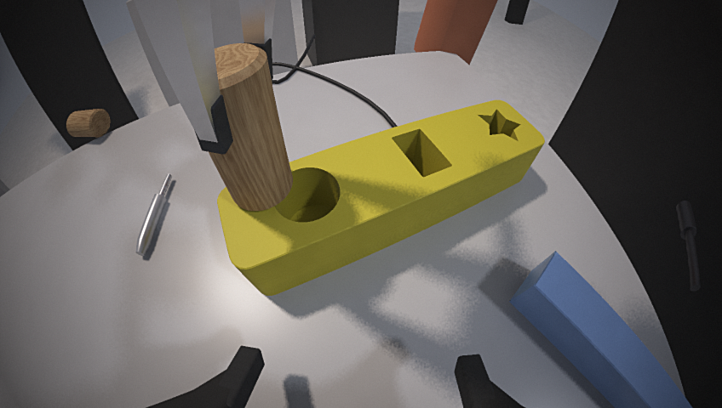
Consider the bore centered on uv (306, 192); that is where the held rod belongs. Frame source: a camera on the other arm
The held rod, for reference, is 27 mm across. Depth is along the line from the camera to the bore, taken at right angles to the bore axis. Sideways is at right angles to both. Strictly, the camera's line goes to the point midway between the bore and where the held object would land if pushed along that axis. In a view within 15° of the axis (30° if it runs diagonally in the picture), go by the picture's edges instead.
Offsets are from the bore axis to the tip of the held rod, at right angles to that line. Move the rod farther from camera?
No

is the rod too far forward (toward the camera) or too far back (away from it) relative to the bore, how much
too far back, 11 mm

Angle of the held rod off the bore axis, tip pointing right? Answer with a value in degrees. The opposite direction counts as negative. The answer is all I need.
-1

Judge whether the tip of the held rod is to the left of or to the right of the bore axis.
Left

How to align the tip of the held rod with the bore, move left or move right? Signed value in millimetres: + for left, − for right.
-16
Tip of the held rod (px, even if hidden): (262, 186)
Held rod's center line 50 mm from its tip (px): (226, 85)
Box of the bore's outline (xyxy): [273, 167, 340, 222]
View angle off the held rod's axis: 41 deg
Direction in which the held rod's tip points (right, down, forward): [-0.03, 0.56, 0.83]

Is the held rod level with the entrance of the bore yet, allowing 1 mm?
Yes
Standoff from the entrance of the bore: 0 mm
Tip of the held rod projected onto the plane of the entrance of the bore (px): (262, 187)
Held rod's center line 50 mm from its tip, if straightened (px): (224, 85)
